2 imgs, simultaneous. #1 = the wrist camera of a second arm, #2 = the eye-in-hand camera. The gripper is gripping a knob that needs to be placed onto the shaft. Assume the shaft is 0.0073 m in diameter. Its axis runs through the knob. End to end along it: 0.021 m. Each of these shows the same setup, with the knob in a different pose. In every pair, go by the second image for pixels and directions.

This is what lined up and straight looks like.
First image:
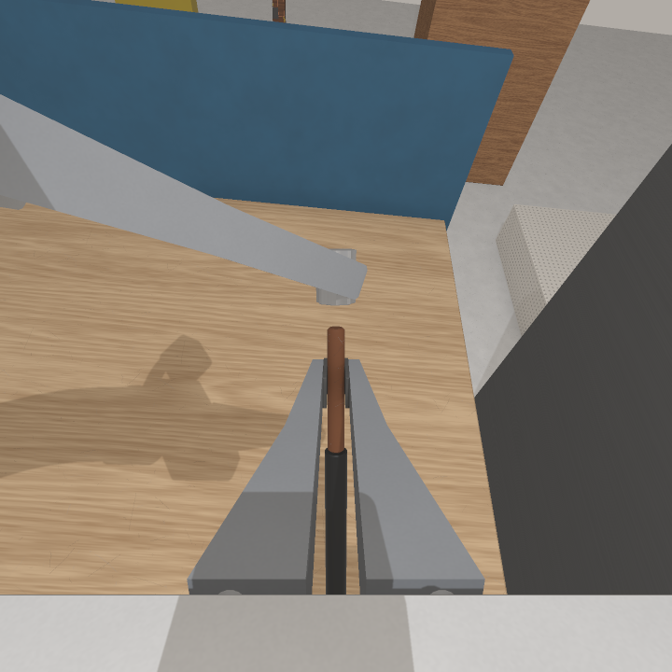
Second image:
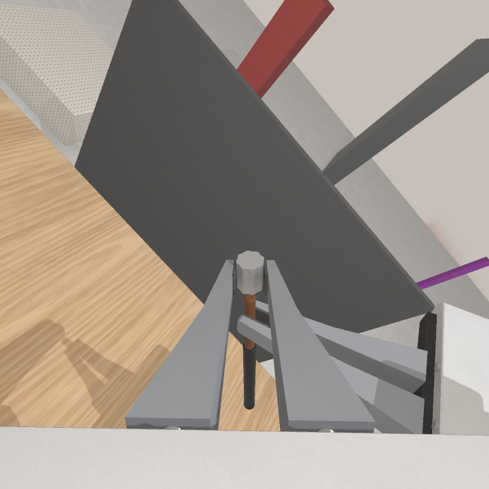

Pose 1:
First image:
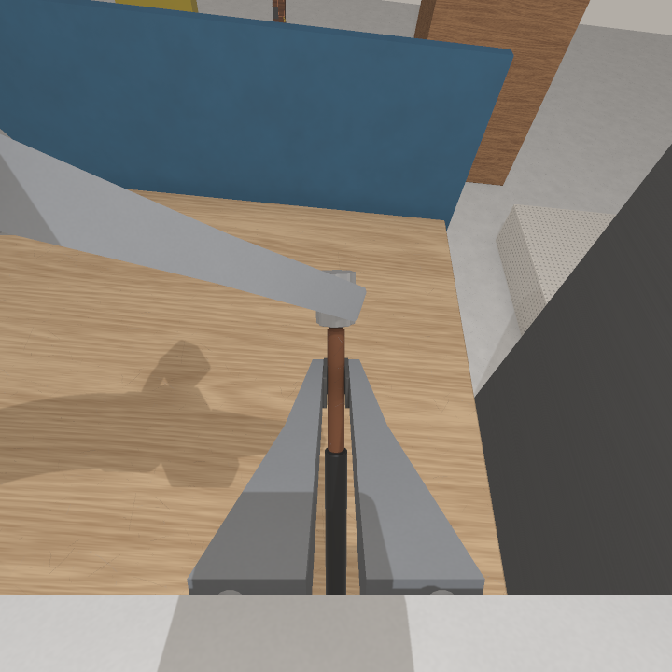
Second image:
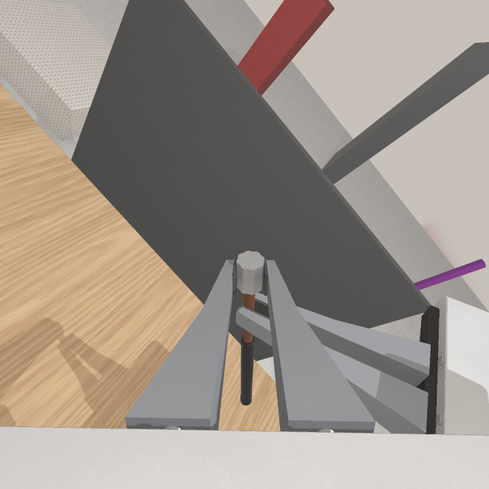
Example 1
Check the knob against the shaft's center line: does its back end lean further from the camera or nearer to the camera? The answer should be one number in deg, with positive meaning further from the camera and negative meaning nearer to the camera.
0

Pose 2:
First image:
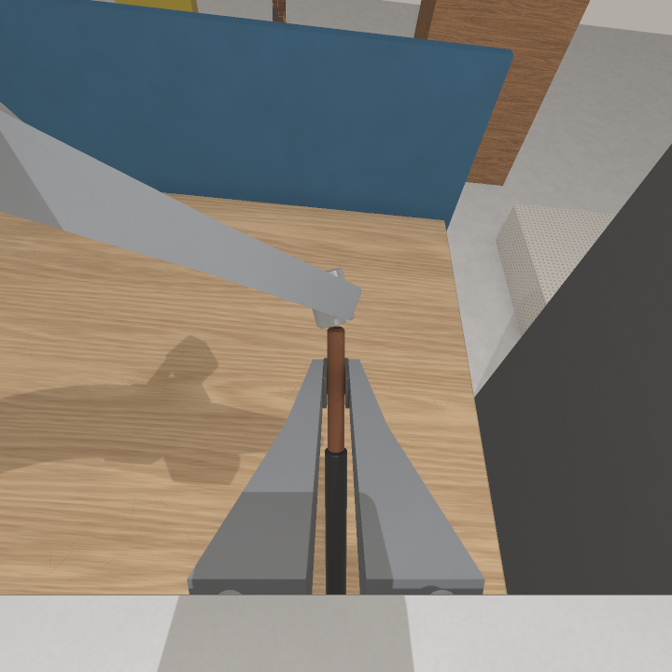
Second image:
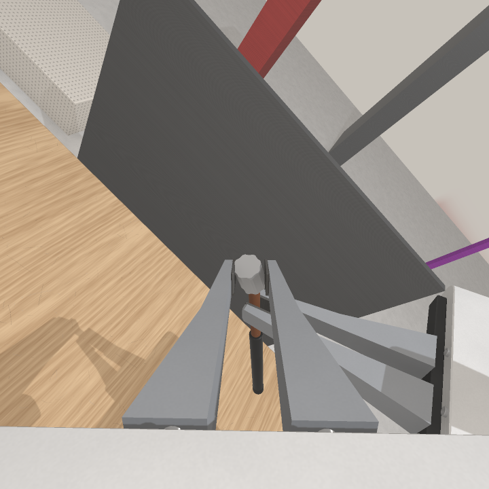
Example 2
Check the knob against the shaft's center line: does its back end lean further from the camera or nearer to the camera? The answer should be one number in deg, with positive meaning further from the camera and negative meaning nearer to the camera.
-12

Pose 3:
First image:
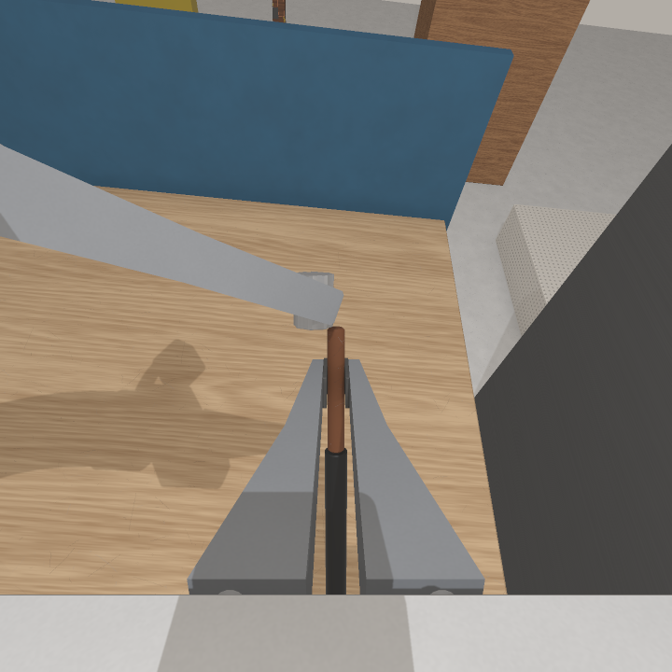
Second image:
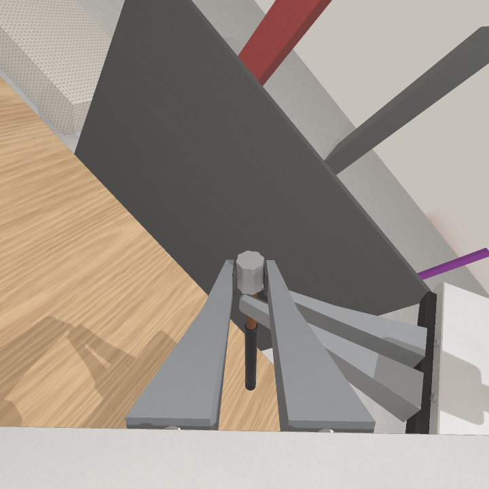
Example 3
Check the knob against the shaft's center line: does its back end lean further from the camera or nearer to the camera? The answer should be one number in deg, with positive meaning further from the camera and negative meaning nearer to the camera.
1
